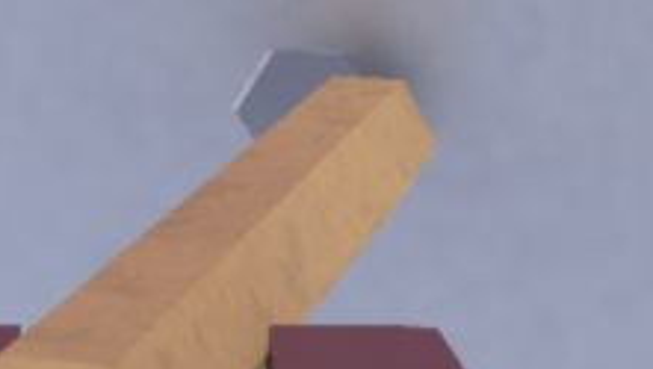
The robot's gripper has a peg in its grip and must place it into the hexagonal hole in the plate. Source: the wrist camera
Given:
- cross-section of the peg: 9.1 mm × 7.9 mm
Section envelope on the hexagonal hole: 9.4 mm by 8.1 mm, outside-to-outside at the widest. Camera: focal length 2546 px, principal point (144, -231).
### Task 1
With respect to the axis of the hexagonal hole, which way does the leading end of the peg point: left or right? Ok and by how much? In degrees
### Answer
Right, 10°
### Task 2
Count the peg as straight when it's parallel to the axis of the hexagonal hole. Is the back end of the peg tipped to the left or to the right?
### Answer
left
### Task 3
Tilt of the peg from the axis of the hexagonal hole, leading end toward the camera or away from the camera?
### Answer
Away
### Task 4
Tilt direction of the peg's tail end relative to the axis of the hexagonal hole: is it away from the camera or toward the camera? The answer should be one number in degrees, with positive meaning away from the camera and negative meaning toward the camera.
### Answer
-6
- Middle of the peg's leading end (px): (366, 138)
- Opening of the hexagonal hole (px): (306, 114)
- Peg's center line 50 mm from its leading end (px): (180, 330)
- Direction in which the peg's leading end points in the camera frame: [0.25, -0.03, 0.97]
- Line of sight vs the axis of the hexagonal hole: 17°
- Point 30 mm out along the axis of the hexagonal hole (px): (287, 270)
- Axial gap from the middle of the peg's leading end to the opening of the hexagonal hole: 4.9 mm
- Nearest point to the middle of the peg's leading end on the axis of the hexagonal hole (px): (304, 135)
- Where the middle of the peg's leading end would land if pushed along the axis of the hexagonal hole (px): (367, 116)
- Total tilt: 11°
